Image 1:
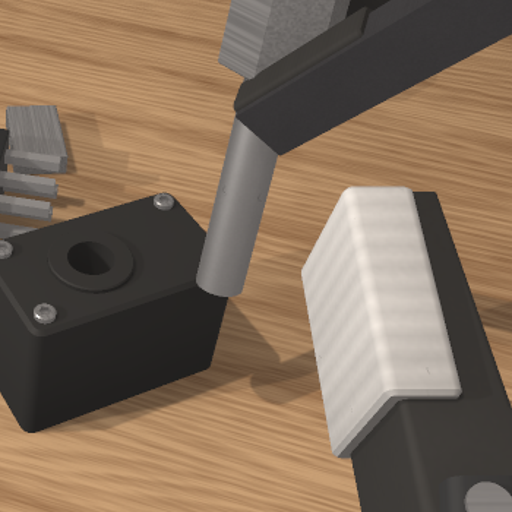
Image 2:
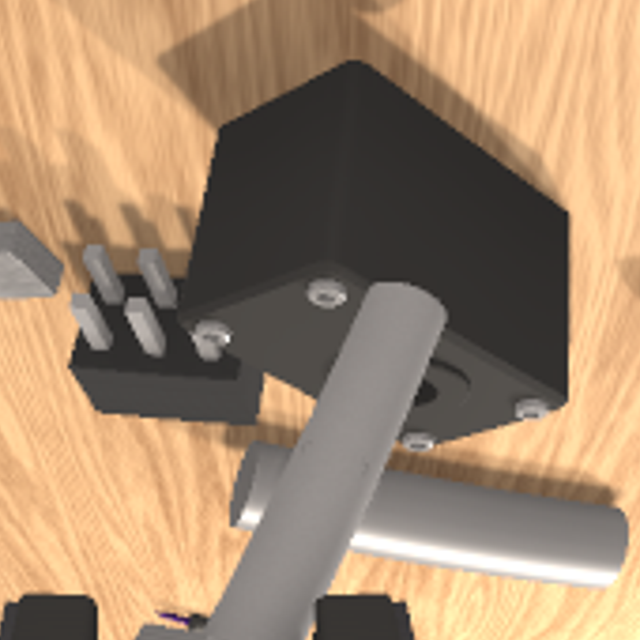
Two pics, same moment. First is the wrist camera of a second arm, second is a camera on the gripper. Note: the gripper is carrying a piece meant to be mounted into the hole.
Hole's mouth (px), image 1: (91, 258)
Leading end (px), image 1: (219, 284)
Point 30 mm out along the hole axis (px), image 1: (102, 172)
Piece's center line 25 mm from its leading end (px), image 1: (240, 199)
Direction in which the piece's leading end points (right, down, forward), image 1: [-0.12, 0.89, 0.43]
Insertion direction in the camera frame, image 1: [-0.04, 0.76, 0.65]
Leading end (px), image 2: (406, 305)
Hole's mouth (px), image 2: (399, 391)
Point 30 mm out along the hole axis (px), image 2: (380, 553)
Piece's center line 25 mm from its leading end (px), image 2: (344, 448)
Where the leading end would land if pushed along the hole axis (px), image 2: (407, 295)
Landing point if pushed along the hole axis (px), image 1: (218, 288)
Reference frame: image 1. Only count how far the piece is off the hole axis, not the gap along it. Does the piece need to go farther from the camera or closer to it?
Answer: Farther from the camera, by 2.1 mm.
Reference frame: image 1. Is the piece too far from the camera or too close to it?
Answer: Too close to the camera, by 2.1 mm.
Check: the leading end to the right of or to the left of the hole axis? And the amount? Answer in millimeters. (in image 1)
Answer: 34.4 mm right
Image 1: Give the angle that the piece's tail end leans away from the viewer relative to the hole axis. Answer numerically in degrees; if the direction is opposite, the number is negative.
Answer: +15
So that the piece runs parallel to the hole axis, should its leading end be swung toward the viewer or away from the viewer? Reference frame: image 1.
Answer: Away
